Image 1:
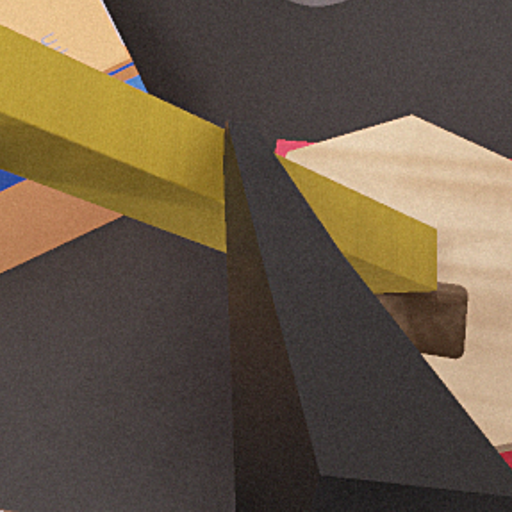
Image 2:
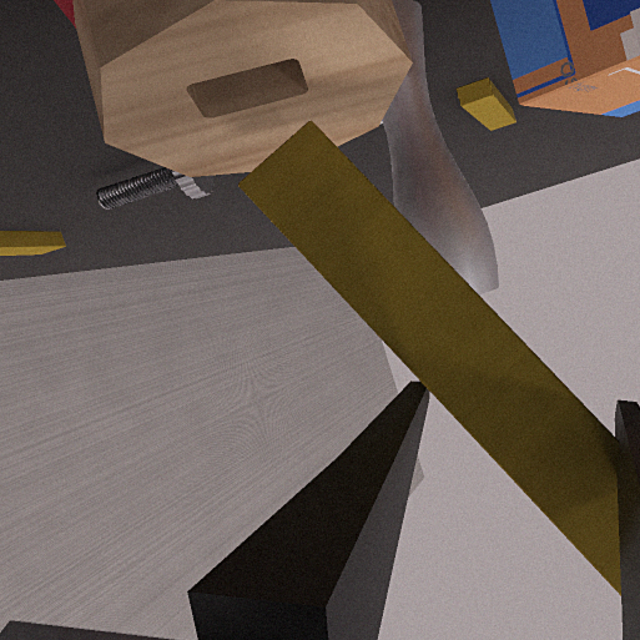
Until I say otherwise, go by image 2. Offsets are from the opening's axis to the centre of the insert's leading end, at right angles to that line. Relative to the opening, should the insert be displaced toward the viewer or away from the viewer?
Toward the viewer

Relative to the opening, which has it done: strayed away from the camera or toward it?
away

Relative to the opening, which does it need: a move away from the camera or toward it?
toward

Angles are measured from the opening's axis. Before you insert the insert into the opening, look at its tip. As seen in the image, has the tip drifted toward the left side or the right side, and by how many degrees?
The left side, 25 degrees

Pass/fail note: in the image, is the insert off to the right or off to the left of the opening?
Off to the right

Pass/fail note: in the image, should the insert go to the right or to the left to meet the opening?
To the left

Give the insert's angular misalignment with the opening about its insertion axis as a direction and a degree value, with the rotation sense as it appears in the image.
anticlockwise 6 deg
